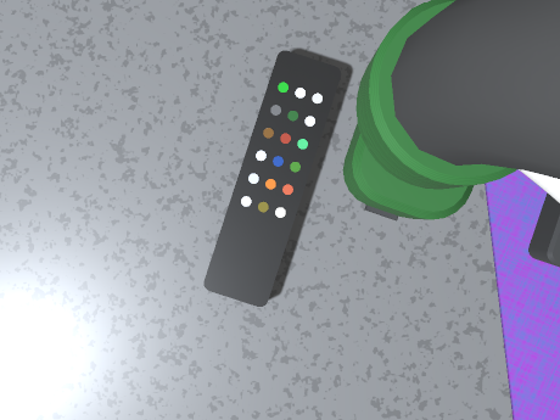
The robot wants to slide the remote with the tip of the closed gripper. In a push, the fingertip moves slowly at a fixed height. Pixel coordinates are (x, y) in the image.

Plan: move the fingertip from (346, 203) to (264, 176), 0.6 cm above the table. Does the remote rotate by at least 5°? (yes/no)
no
